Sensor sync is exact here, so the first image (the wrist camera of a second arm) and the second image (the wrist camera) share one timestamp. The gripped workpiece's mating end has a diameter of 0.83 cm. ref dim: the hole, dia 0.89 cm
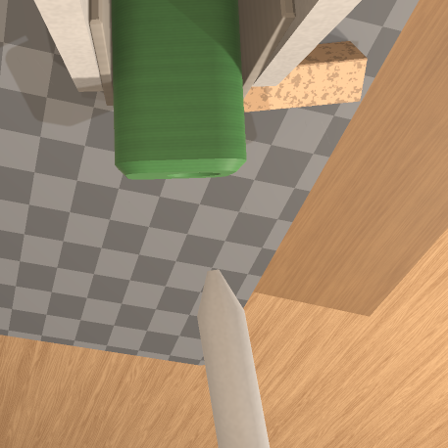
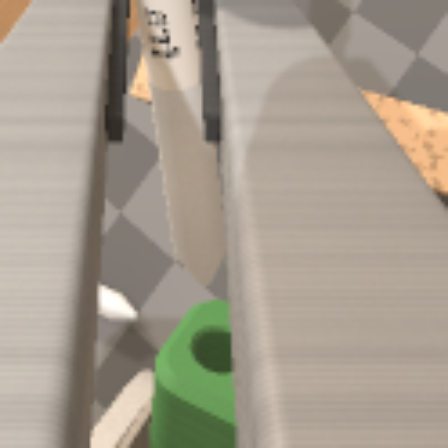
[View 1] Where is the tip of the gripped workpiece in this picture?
(213, 270)

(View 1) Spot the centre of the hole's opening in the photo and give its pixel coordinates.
(193, 174)

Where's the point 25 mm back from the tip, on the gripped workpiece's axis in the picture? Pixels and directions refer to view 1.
(239, 423)

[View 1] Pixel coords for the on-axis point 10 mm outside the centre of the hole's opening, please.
(196, 227)

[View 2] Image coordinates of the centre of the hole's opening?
(220, 348)

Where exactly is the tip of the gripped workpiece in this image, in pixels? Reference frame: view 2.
(204, 280)

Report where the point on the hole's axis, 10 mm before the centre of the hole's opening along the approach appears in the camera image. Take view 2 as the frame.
(225, 305)

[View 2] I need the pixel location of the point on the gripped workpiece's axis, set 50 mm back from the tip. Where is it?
(170, 23)

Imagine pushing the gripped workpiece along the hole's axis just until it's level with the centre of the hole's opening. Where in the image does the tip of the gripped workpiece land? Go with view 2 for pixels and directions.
(197, 358)

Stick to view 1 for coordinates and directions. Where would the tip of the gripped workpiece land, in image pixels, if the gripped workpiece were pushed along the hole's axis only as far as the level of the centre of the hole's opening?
(208, 173)

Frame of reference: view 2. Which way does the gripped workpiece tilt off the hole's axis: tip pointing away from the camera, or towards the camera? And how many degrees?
Away, 5°

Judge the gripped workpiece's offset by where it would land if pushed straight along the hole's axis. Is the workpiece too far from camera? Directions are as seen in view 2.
No

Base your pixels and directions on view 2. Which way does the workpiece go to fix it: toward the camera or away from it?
Away from the camera, 2.7 mm.

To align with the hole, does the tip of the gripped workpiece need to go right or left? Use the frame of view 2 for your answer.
Right

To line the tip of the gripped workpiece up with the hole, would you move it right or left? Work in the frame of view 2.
Right
